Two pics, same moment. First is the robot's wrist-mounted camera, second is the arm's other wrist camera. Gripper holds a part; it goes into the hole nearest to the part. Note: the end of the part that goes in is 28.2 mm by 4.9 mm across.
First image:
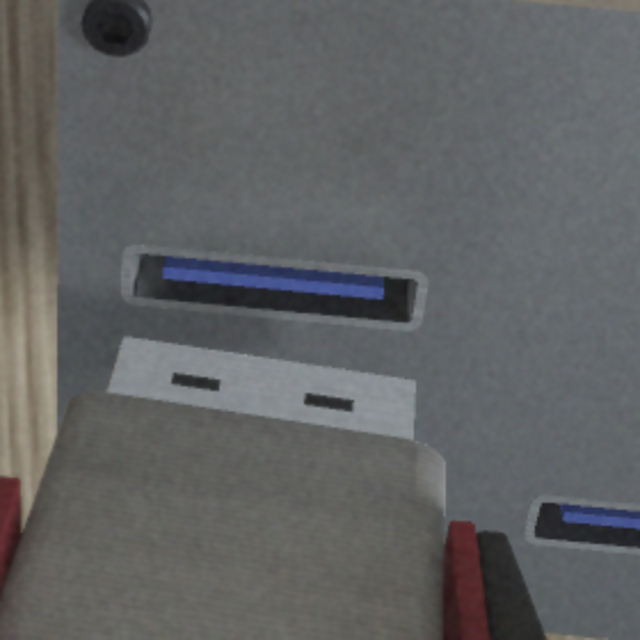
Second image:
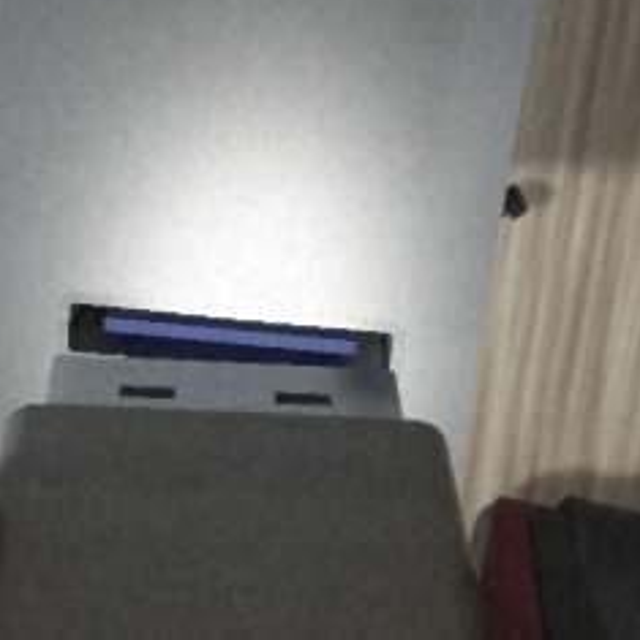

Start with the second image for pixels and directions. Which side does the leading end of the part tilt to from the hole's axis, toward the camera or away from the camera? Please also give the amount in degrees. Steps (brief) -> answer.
Leading end at (223, 385)
20 mm back along its center line: (224, 564)
If it were straight, that would be at (201, 580)
The difference has a component of 16.9 px toward the camera
At about 10.29 px/mm, that's 16.9 / 10.29 = 1.6 mm
Its back end leans asin(1.6 / 20) = 5° that way, so its leading end points away from the camera
=> 5° away
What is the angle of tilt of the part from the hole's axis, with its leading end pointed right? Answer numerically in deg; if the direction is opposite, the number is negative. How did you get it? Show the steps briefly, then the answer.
Leading end at (223, 385)
20 mm back along its center line: (224, 564)
If it were straight, that would be at (201, 580)
The difference has a component of 21.3 px right
At about 14.17 px/mm, that's 21.3 / 14.17 = 1.5 mm
Its back end leans asin(1.5 / 20) = 4° that way, so its leading end points left
=> -4
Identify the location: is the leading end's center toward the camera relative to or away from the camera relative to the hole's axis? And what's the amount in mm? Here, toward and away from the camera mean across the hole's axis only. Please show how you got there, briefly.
The second image: leading end at (223, 385), hole at (229, 342)
The first image: leading end at (266, 374), hole at (273, 288)
Let g be the gap along the axis, d the offset away from the second image's camera, and s the offset to the right in the second image
s ≈ -0.1 mm
In the second image it looks 3.5 mm out along the axis: 0.65 g + 0.76 d = 3.5
In the first image it looks 8.2 mm out along the axis: 0.62 g - 0.78 d - 0.04 s = 8.2
Solving: g = 9.2 mm, d = -3.2 mm
=> 3.2 mm toward
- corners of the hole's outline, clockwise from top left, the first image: (132, 252), (418, 279), (411, 323), (130, 296)
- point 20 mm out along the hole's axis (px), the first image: (262, 431)
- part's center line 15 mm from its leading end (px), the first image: (243, 503)
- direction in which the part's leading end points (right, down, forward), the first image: [0.14, -0.51, 0.85]
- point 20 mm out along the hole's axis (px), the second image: (210, 514)
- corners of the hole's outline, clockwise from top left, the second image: (69, 301), (394, 332), (387, 381), (67, 351)
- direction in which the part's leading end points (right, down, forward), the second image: [-0.03, -0.34, 0.94]
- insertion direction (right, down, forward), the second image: [0.05, -0.41, 0.91]
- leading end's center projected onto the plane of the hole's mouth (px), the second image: (231, 313)
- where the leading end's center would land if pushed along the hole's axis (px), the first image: (271, 312)
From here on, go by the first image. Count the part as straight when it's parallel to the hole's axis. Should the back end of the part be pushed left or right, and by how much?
Right, 5°
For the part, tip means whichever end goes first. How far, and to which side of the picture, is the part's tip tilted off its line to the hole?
5° to the right
